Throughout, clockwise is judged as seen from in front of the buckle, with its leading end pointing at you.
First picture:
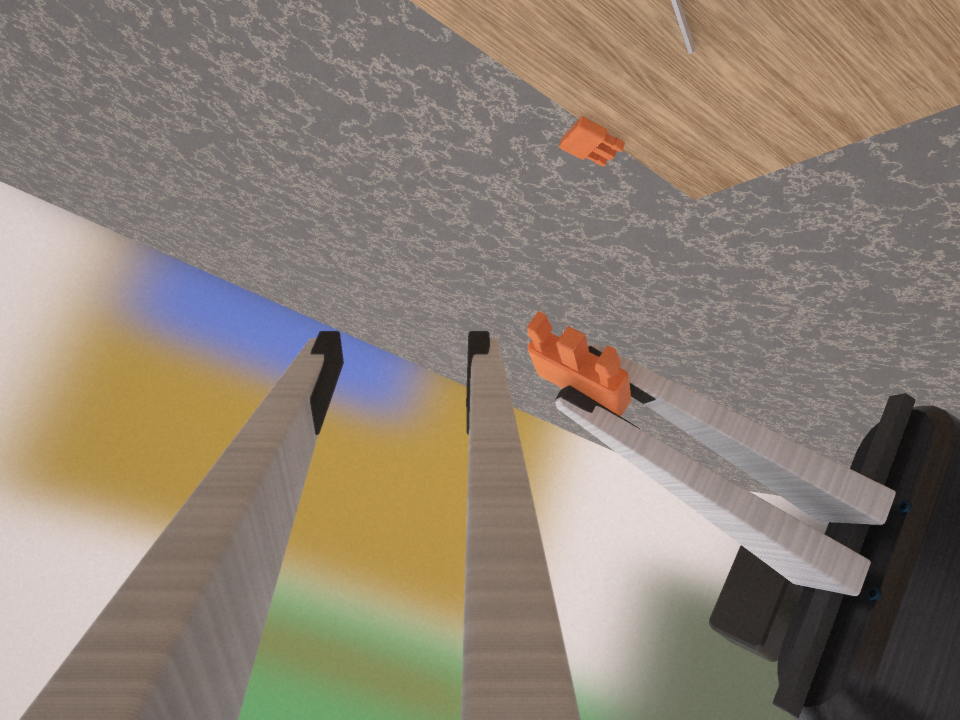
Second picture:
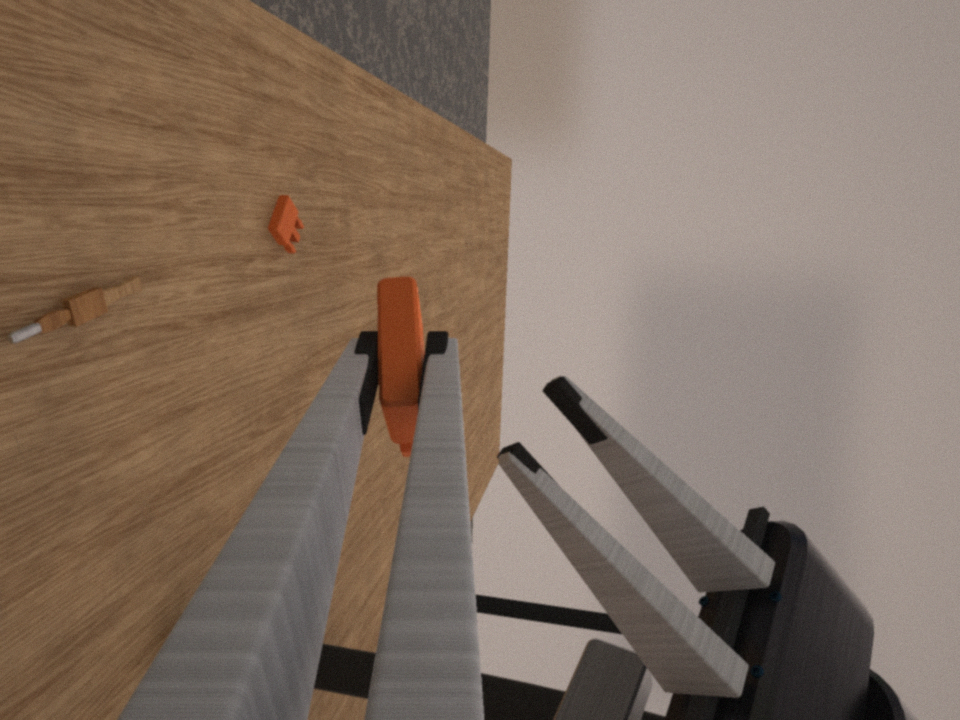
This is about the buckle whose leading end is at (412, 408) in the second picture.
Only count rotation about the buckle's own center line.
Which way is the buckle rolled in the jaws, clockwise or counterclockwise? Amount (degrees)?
Clockwise, 5.5°
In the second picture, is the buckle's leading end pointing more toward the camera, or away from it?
Away
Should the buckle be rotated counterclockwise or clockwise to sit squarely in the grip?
Counterclockwise
